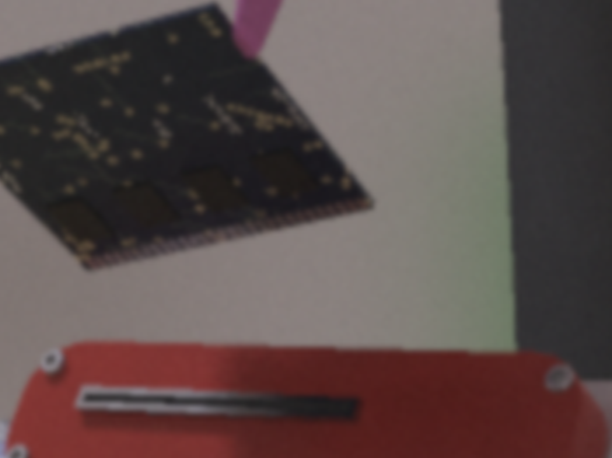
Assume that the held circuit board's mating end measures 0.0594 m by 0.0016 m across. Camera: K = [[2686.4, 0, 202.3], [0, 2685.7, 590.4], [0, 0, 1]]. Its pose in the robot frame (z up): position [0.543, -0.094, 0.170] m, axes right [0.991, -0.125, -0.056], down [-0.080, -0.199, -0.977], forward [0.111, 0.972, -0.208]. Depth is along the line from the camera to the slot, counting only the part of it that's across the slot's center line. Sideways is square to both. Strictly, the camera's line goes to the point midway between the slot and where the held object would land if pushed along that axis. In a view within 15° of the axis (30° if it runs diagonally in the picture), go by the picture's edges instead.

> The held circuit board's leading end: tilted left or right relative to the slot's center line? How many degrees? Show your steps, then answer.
Leading end at (228, 238)
50 mm back along its center line: (85, 77)
If it were straight, that would be at (85, 77)
The difference has a component of 0.0 px left
At about 6.01 px/mm, that's 0.0 / 6.01 = 0.0 mm
Its back end leans asin(0.0 / 50) = 0° that way
So: 0 deg
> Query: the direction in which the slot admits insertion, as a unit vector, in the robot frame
[0.53, 0.59, -0.61]
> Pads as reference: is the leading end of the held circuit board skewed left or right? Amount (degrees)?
0 deg
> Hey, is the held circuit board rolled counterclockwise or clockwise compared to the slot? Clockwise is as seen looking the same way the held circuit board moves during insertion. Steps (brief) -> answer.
Across its leading end, its midline runs from (93, 267) to (370, 206)
Matched to the slot, that would run from (101, 238) to (363, 238)
So it's rolled about 13° counterclockwise
So: Counterclockwise
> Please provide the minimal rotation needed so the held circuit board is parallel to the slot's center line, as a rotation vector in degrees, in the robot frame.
[0, 0, 0]
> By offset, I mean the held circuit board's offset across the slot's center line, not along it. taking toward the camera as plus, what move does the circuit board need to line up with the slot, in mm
+8.8 mm
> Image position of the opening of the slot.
(212, 402)
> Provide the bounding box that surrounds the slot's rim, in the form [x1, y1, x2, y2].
[84, 392, 348, 412]
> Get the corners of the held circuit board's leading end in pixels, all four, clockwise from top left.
(93, 264), (370, 203), (370, 210), (92, 271)
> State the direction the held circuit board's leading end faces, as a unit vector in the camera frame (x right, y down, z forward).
[0.48, 0.44, 0.76]
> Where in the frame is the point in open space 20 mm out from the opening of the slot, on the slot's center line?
(158, 347)
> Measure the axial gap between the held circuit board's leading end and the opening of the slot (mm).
19.4 mm
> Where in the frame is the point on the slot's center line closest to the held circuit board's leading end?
(160, 349)
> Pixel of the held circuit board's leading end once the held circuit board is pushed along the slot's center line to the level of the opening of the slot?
(277, 293)
